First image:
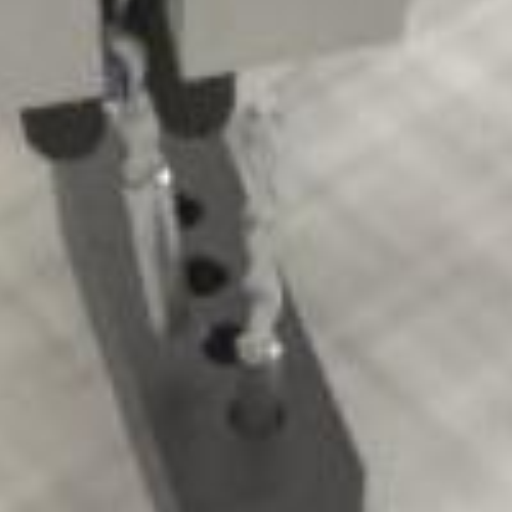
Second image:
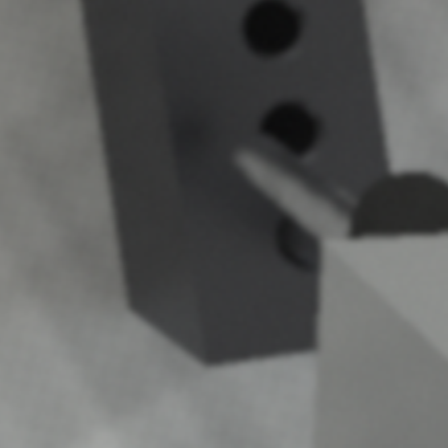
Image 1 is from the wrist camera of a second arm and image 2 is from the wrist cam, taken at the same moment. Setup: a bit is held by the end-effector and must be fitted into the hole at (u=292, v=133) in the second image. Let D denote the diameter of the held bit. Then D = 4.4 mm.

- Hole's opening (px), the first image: (228, 342)
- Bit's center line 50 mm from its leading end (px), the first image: (120, 33)

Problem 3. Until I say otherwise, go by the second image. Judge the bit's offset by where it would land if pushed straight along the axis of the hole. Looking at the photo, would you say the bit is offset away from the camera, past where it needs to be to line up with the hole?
No

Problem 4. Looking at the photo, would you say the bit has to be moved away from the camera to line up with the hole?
Yes
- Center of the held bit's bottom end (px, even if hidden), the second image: (255, 155)

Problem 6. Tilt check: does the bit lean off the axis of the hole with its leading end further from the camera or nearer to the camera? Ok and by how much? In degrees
Further, 2 degrees
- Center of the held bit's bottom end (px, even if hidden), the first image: (171, 323)
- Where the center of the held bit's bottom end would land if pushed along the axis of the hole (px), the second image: (225, 144)
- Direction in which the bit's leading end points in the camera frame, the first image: [0.08, 0.46, 0.89]

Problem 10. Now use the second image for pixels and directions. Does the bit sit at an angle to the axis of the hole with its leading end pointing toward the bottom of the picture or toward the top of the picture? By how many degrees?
Up, 8 degrees

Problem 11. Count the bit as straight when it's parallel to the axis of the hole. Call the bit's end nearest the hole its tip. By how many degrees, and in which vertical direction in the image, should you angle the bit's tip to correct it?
8° down
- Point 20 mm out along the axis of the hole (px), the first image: (228, 228)
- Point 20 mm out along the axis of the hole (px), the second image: (406, 171)
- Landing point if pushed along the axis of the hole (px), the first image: (173, 356)

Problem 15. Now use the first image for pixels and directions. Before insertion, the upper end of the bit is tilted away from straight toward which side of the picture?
Left

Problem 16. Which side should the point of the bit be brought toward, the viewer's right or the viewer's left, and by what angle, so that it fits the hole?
The viewer's left, 3°
